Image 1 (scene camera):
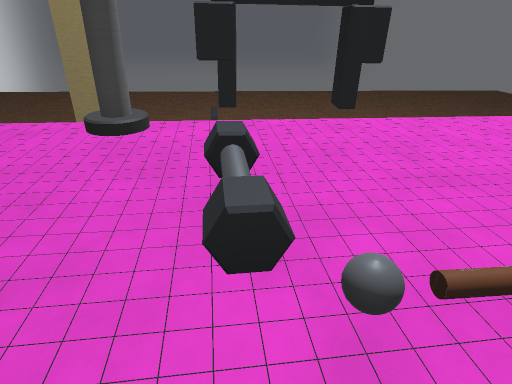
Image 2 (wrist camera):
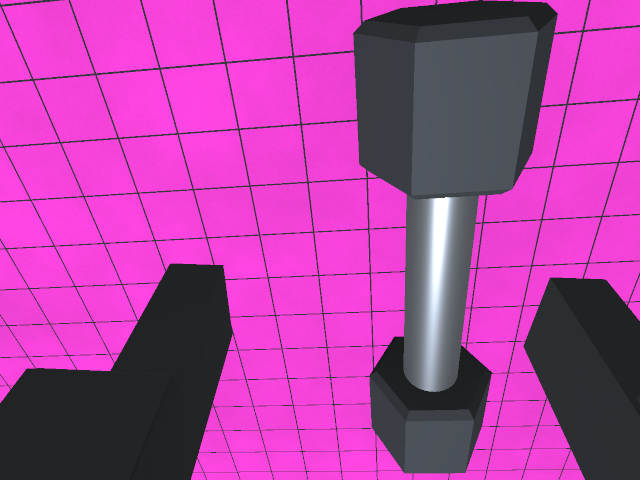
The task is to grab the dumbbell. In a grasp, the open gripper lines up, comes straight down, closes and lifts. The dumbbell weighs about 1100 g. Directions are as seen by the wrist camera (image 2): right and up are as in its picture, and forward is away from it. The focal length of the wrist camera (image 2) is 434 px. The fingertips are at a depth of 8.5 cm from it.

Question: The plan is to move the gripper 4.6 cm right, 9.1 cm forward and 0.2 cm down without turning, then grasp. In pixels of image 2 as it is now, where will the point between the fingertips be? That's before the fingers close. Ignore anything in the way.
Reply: (463, 277)

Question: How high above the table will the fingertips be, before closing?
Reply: 1.8 cm

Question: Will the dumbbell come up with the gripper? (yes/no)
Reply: yes
